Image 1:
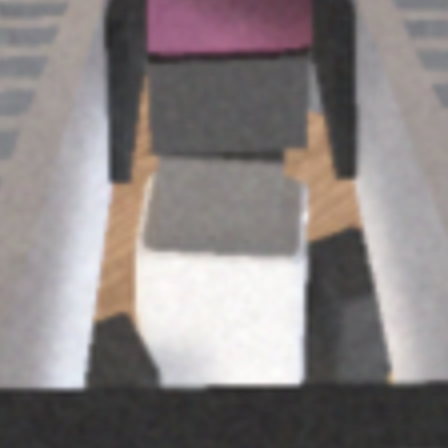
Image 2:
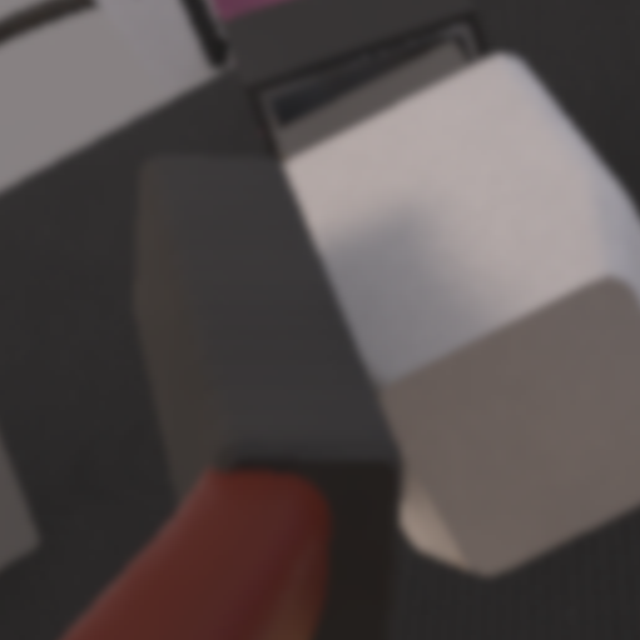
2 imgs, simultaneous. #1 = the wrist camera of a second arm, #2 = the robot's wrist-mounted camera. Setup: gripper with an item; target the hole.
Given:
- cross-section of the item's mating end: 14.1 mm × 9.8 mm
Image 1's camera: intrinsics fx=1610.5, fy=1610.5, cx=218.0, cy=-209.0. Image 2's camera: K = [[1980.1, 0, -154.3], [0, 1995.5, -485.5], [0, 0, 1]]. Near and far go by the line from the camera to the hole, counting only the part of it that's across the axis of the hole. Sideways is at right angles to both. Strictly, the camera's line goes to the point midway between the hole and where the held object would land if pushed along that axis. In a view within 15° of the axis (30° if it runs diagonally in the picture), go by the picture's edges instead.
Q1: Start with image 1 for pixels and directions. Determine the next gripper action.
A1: Tilt the item's rear end 3° farther from the camera, pivoting on its leading end. Roll it 9° clockwise, as seen from its rear end. Then slide it straight in.

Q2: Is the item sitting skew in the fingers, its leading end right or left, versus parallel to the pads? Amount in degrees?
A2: Right, 3°

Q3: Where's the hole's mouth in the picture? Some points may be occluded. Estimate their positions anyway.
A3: (224, 114)

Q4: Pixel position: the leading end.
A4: (224, 133)

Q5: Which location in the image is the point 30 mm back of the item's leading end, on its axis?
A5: (223, 332)

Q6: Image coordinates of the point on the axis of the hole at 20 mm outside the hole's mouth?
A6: (222, 246)

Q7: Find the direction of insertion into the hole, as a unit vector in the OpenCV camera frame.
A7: [0.01, -0.89, -0.46]

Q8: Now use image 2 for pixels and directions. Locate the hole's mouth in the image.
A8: (388, 130)

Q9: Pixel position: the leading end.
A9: (396, 145)

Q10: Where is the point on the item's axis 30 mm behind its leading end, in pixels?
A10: (511, 359)

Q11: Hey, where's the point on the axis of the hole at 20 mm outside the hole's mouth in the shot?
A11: (460, 269)

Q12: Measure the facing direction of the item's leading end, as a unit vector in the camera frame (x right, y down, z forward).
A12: [0.06, -0.08, 0.99]

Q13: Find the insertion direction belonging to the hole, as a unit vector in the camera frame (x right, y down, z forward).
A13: [0.05, -0.12, 0.99]

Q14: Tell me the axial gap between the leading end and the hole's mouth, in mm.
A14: 2.7 mm

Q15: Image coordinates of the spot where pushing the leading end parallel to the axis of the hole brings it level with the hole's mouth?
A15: (387, 129)

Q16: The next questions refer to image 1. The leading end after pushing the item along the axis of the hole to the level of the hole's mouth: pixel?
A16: (224, 114)
